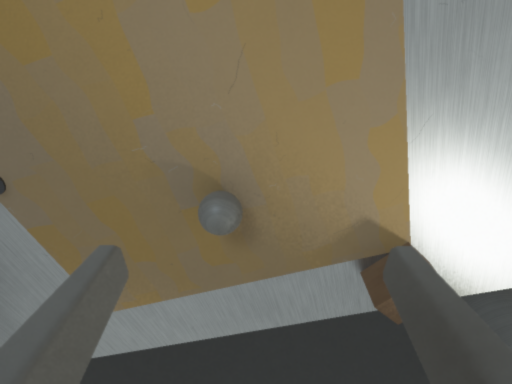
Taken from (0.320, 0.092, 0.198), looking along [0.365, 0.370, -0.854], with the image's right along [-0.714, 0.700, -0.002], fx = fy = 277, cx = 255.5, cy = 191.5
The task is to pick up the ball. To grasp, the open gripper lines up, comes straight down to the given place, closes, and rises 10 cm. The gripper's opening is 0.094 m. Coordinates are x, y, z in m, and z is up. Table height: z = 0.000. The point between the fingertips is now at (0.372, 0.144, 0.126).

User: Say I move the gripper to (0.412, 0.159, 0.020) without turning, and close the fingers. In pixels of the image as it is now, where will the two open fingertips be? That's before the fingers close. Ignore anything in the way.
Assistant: (169, 195) and (293, 196)

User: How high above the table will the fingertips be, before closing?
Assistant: 0.020 m

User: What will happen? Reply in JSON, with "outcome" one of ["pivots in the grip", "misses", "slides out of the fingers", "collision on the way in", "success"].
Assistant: {"outcome": "slides out of the fingers"}

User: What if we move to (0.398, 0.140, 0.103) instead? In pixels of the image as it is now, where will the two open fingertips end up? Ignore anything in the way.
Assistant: (105, 248) and (310, 249)

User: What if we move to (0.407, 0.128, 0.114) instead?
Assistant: (57, 264) and (280, 265)
